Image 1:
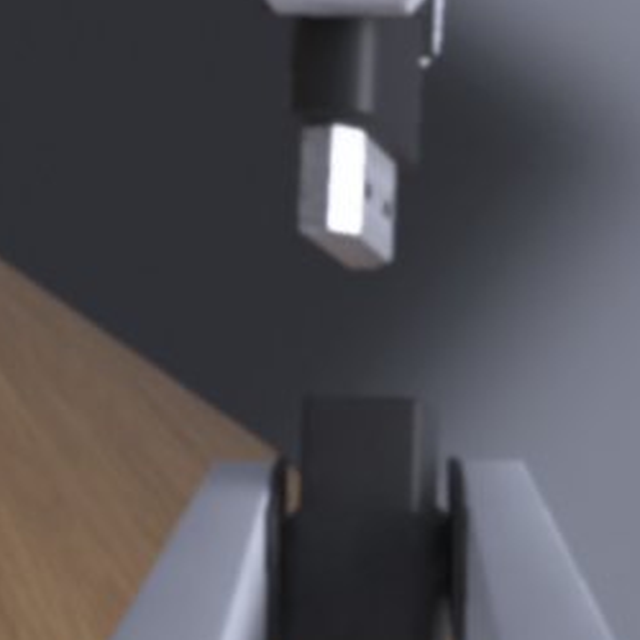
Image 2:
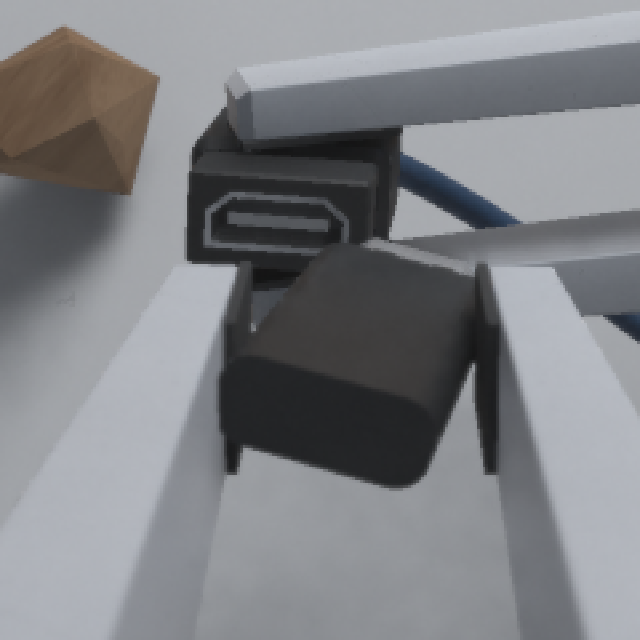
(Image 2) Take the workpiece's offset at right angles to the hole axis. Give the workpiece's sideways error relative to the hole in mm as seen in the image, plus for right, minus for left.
+16 mm
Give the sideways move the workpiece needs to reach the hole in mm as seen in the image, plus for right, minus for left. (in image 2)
-16 mm
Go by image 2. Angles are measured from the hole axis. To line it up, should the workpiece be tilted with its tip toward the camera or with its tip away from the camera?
Tilt it 2° with its tip away from the camera.
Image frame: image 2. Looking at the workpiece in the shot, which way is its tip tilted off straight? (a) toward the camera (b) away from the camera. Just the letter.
a
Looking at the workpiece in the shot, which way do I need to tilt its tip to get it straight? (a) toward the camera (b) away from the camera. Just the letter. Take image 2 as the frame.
b
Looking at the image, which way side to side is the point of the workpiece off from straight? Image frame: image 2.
Right
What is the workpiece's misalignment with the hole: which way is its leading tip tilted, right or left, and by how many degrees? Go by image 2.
Right, 6 degrees
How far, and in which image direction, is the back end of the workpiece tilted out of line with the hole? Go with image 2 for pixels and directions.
6° to the left
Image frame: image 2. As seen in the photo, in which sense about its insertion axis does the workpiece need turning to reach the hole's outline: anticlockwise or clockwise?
anticlockwise
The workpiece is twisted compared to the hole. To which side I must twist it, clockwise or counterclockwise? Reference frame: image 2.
Counterclockwise
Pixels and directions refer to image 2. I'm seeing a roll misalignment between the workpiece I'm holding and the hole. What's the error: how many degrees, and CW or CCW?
9° CW
